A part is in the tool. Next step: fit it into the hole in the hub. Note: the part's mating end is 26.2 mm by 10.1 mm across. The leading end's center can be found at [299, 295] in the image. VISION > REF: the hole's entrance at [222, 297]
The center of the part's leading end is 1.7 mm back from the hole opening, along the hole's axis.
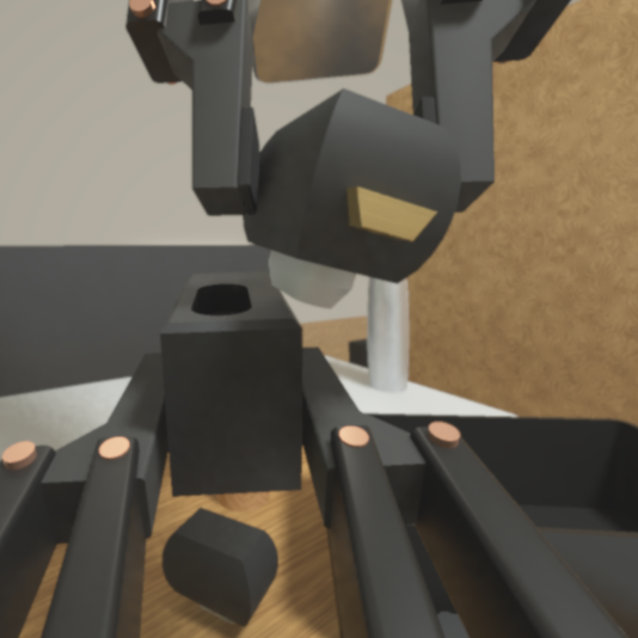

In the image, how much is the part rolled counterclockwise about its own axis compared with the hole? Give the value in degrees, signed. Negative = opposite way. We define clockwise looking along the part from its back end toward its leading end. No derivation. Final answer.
10

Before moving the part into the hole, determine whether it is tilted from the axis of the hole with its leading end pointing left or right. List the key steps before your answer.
Leading end at [299, 295]
30 mm back along its center line: [342, 140]
If it were straight, that would be at [300, 132]
The difference has a component of 44.9 px right
At about 5.52 px/mm, that's 44.9 / 5.52 = 8.1 mm
Its back end leans asin(8.1 / 30) = 16° that way, so its leading end points left
=> Left

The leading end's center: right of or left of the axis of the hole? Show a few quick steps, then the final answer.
Leading end at [299, 295], hole at [222, 297]
Gap along the axis ≈ 1.7 mm
Pushed straight in, it lands at [299, 303]
Its miss has a component of 77.2 px right
Scale that way ≈ 4.88 px/mm
Offset = 77.2 / 4.88 = 15.8 mm
=> Right

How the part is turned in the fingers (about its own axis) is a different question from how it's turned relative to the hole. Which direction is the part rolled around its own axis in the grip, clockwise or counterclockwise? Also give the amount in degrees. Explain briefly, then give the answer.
Across its leading end, its midline runs from [282, 291] to [316, 299]
Square in the fingers, that would run from [281, 290] to [318, 300]
So it's rolled about 22° counterclockwise
=> Counterclockwise, 22°

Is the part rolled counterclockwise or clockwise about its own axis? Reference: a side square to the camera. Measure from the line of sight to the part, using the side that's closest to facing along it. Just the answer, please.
Counterclockwise

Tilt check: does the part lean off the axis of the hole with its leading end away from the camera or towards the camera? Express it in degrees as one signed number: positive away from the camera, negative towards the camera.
-5

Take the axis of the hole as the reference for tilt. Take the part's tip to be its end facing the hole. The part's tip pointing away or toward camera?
toward

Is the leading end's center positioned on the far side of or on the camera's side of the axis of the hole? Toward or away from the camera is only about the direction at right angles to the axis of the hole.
Camera's side

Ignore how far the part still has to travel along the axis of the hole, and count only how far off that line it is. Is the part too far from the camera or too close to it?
Too close to the camera, by 6.5 mm.

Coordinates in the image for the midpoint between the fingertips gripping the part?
[332, 200]

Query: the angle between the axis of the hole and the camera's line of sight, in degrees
76°

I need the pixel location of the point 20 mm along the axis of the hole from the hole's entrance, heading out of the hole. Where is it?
[218, 201]

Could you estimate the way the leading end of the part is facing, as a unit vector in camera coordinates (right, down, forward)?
[-0.25, 0.96, 0.13]
